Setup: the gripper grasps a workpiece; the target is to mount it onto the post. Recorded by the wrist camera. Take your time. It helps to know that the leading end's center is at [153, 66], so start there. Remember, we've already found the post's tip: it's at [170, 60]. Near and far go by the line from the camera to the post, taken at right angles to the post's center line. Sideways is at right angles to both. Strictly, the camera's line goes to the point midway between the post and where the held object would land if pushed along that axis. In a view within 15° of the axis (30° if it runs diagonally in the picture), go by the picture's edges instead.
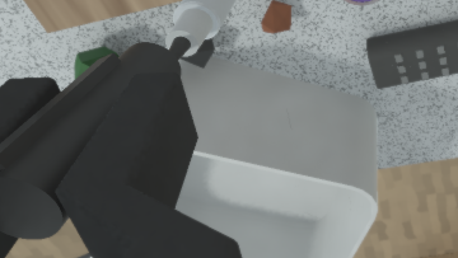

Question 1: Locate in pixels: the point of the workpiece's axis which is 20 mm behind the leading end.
[96, 126]
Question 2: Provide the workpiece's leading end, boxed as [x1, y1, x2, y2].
[123, 41, 181, 89]
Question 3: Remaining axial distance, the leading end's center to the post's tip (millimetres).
7.4 mm
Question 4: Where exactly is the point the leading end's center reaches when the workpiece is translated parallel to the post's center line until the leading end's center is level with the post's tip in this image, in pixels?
[166, 47]
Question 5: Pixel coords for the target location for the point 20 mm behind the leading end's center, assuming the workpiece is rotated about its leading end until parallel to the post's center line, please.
[106, 131]
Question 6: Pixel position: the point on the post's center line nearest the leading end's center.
[158, 79]
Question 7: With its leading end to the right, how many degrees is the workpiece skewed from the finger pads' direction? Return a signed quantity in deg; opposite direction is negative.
6
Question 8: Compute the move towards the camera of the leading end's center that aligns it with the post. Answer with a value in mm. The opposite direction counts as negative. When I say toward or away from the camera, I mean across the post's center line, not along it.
-3.1
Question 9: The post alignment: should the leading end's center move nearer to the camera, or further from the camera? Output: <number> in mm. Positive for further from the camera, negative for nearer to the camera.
3.1
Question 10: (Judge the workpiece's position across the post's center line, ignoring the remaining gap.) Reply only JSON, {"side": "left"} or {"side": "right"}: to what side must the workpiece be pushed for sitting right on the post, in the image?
{"side": "right"}
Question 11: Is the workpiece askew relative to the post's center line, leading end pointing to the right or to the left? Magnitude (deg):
right, 6°
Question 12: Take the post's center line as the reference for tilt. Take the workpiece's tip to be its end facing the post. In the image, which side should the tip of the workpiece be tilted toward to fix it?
Left
